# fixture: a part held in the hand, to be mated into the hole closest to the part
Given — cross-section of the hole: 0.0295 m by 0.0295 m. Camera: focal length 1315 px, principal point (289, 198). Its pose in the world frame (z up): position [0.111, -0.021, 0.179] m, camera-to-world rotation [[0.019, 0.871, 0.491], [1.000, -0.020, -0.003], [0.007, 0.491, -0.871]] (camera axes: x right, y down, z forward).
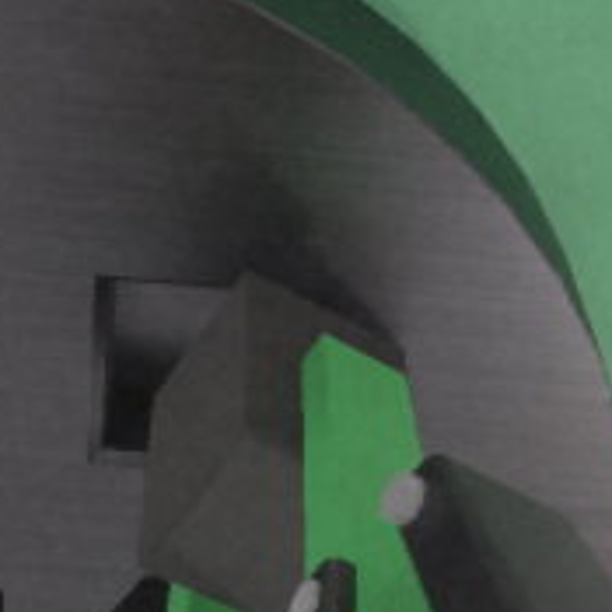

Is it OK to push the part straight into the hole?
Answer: No. Twist the part 26.1° counterclockwise, as seen from its tail end. Shift the part 9.4 mm left and 3.1 mm to the far side. Then slide it straight in.
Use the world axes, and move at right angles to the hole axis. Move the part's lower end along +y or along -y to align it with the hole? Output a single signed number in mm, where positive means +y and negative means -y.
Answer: -9.6
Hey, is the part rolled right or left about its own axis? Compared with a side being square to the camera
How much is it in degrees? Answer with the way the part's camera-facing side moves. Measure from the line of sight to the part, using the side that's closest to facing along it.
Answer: 32.5° right
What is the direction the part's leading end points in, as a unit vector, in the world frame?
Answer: [-0.01, -0.01, -1.00]
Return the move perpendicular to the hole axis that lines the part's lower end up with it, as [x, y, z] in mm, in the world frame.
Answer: [2.4, -9.6, 0.0]
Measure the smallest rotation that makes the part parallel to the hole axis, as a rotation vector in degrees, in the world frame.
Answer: [1, -1, 0]
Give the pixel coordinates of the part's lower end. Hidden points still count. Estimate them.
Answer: (278, 370)
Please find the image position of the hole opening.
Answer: (209, 383)
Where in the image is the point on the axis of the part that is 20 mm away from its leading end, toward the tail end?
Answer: (279, 468)
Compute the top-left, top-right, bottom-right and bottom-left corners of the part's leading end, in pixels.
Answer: (249, 272), (396, 347), (304, 459), (161, 392)
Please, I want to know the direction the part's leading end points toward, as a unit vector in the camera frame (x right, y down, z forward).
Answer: [-0.02, -0.50, 0.86]
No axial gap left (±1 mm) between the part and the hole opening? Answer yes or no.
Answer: Yes
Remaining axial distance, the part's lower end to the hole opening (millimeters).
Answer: 0.4 mm
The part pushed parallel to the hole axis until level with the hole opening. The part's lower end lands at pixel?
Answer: (278, 368)
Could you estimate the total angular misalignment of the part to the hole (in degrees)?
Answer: 1.0
